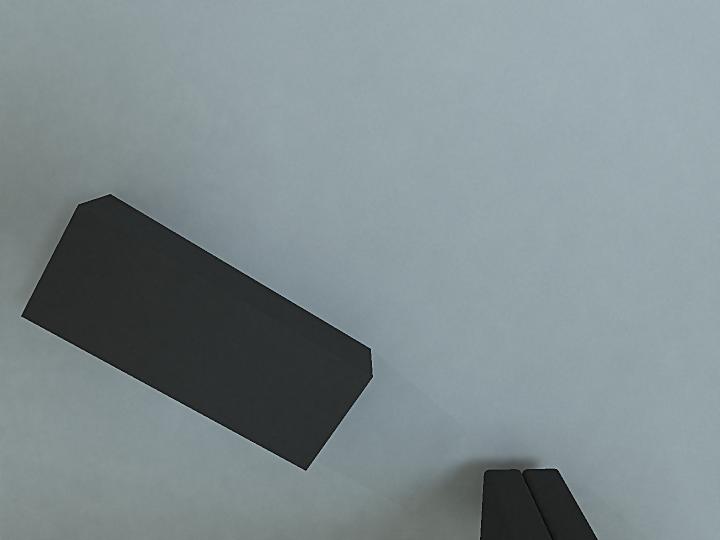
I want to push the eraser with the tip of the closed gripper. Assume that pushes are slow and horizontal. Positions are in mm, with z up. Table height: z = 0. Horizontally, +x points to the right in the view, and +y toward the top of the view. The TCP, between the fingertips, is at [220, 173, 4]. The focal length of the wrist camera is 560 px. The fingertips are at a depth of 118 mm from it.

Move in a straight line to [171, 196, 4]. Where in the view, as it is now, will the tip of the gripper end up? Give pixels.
[279, 406]

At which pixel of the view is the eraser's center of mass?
[209, 333]

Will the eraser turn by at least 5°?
Yes
